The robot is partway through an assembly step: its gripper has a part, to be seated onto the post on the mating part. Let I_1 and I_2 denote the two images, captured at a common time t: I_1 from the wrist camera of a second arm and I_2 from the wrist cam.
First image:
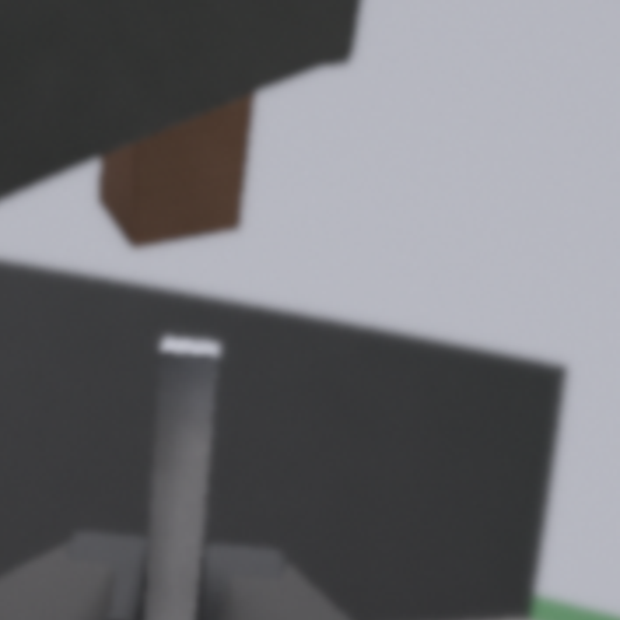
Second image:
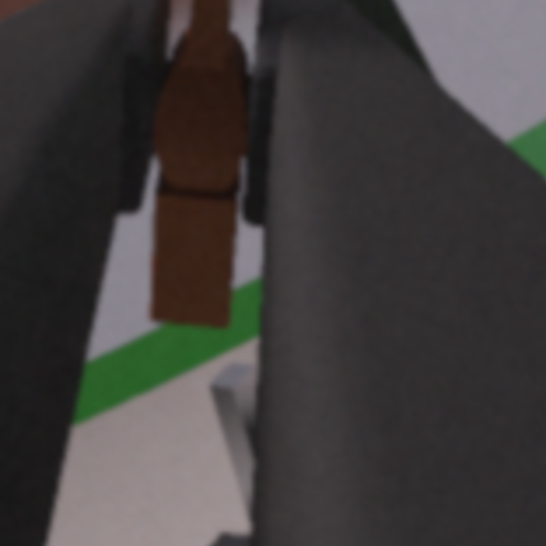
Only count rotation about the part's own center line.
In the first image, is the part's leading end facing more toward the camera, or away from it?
Away
